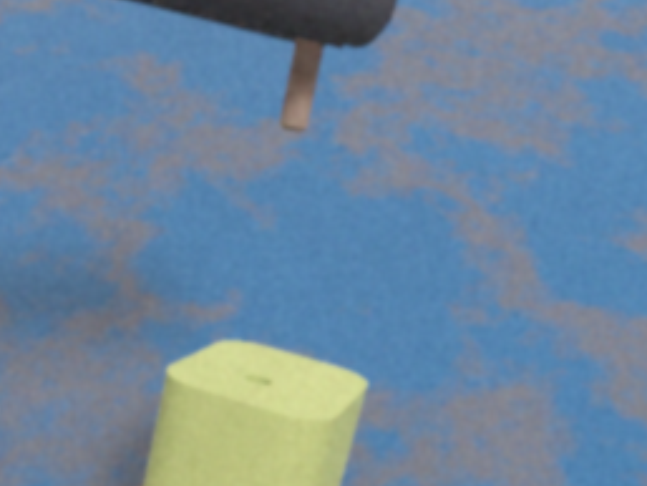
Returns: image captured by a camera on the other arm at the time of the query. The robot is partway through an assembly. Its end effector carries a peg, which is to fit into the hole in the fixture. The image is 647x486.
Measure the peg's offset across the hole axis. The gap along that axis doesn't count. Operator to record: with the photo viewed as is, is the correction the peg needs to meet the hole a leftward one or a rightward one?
Rightward

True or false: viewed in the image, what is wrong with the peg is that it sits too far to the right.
False

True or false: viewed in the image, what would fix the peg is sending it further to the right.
True

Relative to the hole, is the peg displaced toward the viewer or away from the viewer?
Toward the viewer
